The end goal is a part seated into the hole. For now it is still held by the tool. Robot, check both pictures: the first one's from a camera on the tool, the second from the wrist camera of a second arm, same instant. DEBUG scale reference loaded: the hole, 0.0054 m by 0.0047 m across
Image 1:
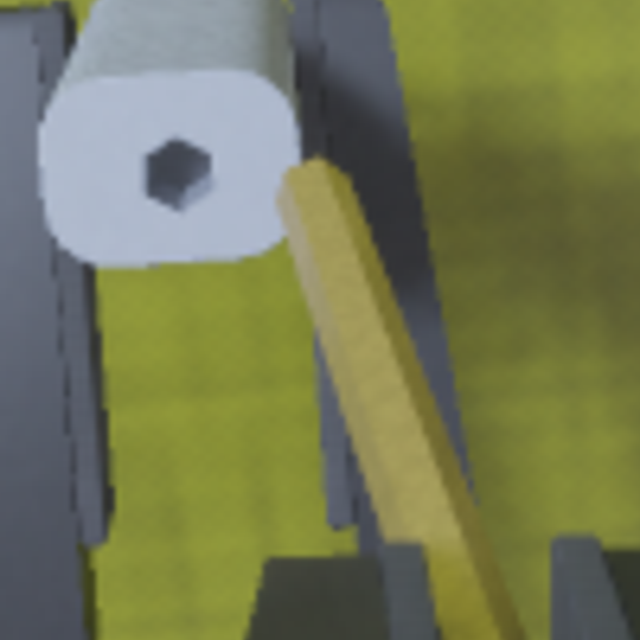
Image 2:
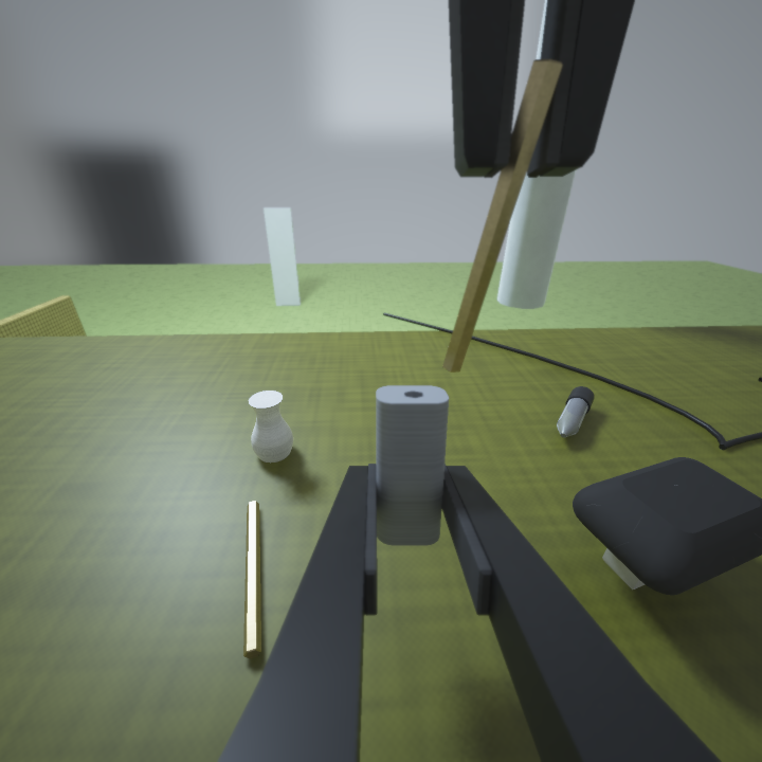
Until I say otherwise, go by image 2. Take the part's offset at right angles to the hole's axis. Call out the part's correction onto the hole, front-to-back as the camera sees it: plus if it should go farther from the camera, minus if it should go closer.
-1.7 mm
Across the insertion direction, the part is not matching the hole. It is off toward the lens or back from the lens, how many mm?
Back from the lens, 1.7 mm.
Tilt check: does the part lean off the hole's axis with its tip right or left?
Left
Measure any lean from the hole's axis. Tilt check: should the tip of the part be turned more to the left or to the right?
right
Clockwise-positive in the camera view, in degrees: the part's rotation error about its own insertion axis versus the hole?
16°
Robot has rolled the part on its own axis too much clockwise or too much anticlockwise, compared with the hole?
clockwise
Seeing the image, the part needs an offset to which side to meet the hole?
The left
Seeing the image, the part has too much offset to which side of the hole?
The right
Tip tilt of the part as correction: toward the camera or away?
As correction, the tip should be tilted 15° toward the camera.
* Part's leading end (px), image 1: (310, 187)
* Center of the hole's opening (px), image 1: (178, 174)
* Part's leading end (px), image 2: (451, 367)
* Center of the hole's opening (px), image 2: (413, 394)
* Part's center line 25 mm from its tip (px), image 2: (483, 265)
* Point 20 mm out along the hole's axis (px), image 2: (416, 312)
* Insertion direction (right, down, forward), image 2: [0.00, 0.95, 0.30]
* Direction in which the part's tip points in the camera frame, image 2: [-0.14, 0.82, 0.56]
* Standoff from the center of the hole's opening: 6.7 mm
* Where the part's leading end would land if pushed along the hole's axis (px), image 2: (449, 394)
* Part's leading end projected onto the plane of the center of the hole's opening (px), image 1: (308, 162)
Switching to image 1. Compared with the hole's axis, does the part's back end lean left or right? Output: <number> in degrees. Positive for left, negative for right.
-9
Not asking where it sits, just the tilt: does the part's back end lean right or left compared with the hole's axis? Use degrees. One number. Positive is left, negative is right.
-9
